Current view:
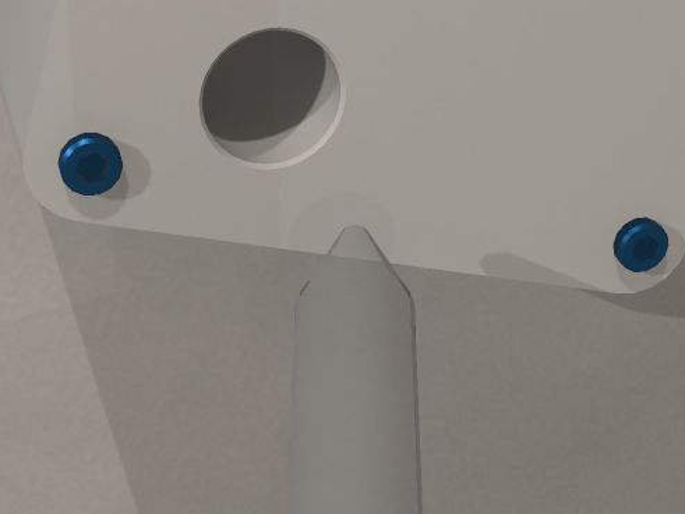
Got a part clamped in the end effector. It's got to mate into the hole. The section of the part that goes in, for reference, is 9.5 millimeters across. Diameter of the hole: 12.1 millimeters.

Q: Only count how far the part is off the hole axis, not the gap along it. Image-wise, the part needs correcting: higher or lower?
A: Higher
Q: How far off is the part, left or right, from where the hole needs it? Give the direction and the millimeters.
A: 4.6 mm right
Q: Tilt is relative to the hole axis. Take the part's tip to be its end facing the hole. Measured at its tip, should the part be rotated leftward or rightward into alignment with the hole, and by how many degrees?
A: Leftward, 16°
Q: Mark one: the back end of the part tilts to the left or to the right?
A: left
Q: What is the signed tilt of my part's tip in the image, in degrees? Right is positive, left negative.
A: 16°
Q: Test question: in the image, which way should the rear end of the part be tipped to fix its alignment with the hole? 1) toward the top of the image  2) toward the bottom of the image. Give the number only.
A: 1
